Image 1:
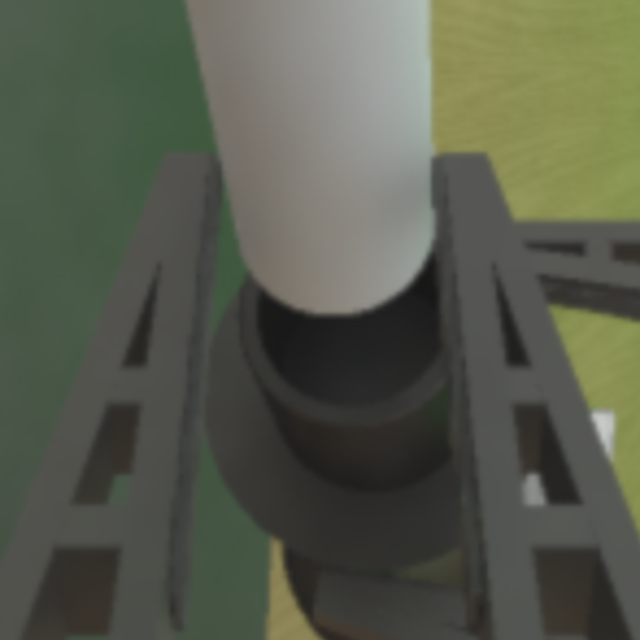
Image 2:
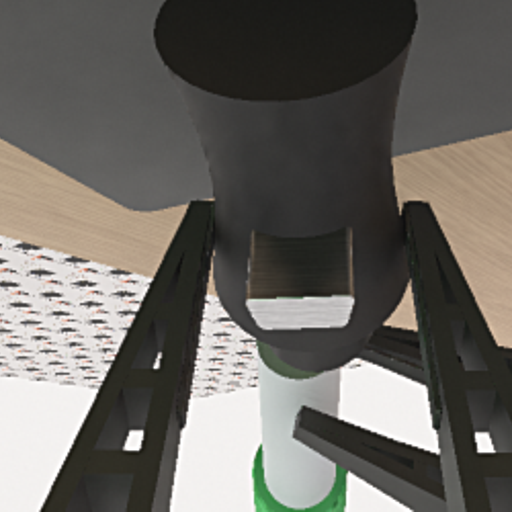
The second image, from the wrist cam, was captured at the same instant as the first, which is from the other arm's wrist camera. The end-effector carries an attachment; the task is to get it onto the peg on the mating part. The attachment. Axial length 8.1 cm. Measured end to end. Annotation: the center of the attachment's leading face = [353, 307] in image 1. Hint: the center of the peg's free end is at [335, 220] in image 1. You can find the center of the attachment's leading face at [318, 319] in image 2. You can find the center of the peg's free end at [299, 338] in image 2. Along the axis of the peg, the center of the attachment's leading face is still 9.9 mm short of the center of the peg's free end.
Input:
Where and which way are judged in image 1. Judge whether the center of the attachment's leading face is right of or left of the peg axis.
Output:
Right
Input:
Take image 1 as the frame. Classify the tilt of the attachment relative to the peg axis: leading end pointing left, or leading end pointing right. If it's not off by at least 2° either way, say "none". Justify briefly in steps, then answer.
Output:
Leading end at [353, 307]
50 mm back along its center line: [397, 459]
If it were straight, that would be at [373, 486]
The difference has a component of 26.8 px right
At about 8.0 px/mm, that's 26.8 / 8.0 = 3.4 mm
Its rear end leans asin(3.4 / 50) = 4° that way, so its leading end points left
Final answer: Left
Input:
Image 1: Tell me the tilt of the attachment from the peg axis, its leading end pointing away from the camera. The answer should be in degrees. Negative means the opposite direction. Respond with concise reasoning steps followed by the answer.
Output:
Leading end at [353, 307]
50 mm back along its center line: [397, 459]
If it were straight, that would be at [373, 486]
The difference has a component of 23.1 px away from the camera
At about 8.19 px/mm, that's 23.1 / 8.19 = 2.8 mm
Its rear end leans asin(2.8 / 50) = 3° that way, so its leading end points toward the camera
Final answer: -3
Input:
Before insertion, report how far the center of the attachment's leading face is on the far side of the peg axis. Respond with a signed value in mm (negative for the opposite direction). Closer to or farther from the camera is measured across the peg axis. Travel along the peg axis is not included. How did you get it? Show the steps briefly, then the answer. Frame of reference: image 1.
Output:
Image 1: leading end at [353, 307], peg at [335, 220]
Image 2: leading end at [318, 319], peg at [299, 338]
Let g be the gap along the axis, d the offset away from image 1's camera, and s the offset to the right in image 1
s ≈ 0.8 mm
In image 1 it looks 8.6 mm out along the axis: 0.47 g - 0.88 d = 8.6
In image 2 it looks 3.7 mm out along the axis: 0.55 g + 0.24 d - 0.8 s = 3.7
Solving: g = 9.9 mm, d = -4.5 mm
Final answer: -4.5
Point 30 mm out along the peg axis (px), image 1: [351, 350]
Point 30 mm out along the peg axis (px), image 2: [298, 249]
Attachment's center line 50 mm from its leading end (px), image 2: [300, 156]
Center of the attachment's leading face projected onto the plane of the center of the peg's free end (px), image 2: [317, 346]
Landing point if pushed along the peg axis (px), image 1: [347, 261]
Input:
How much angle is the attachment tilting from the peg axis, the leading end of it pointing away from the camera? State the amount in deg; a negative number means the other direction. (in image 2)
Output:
3
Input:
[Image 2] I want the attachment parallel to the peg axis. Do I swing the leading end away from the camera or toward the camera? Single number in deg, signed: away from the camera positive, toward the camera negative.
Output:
-3
